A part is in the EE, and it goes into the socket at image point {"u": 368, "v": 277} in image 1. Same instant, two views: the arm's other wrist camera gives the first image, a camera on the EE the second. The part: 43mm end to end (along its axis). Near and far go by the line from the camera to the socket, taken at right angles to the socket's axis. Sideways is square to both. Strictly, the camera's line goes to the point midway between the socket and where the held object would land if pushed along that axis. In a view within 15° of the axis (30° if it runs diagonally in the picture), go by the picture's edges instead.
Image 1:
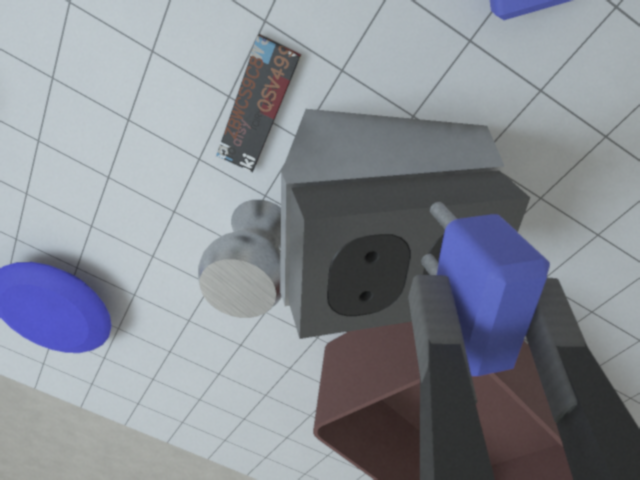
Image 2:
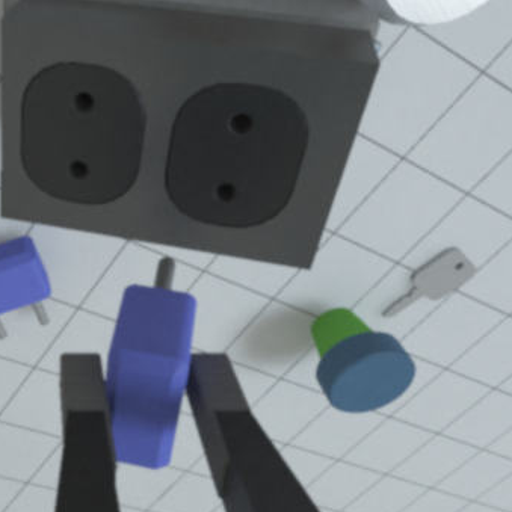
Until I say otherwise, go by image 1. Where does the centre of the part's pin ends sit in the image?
x=431, y=234

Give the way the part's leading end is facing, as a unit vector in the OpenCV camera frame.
[-0.25, -0.55, 0.79]

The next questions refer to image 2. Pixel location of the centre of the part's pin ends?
x=162, y=291

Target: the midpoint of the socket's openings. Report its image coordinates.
x=232, y=159

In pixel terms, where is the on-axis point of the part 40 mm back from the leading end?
x=140, y=413

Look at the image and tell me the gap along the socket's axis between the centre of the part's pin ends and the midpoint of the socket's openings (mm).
17.3 mm

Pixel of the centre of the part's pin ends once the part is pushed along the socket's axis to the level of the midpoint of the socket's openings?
x=169, y=252

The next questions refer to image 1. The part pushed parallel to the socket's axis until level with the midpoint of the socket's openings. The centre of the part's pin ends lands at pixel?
x=409, y=204

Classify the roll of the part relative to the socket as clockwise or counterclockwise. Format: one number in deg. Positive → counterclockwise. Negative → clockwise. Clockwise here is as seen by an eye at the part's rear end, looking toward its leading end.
+1

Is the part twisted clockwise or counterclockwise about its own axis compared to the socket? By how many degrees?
Counterclockwise, 1°

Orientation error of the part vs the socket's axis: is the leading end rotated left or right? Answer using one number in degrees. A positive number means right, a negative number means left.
-1

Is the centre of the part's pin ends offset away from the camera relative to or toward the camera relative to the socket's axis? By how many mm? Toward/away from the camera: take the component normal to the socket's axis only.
Toward, 20.0 mm

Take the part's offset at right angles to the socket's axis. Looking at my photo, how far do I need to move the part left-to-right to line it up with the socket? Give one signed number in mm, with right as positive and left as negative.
-25.5 mm

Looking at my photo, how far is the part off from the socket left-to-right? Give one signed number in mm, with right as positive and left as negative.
+25.5 mm

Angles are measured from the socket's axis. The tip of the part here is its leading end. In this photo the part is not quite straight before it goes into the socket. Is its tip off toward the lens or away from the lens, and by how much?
Away from the lens, 2°

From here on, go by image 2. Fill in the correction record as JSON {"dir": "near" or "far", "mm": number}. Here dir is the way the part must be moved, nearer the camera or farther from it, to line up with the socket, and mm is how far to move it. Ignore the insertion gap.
{"dir": "near", "mm": 29.8}

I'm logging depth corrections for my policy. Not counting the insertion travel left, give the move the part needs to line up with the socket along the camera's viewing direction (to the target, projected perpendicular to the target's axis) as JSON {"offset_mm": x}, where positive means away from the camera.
{"offset_mm": -29.8}

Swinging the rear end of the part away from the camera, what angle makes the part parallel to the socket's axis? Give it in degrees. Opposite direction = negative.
-2

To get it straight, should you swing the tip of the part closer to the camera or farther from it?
farther
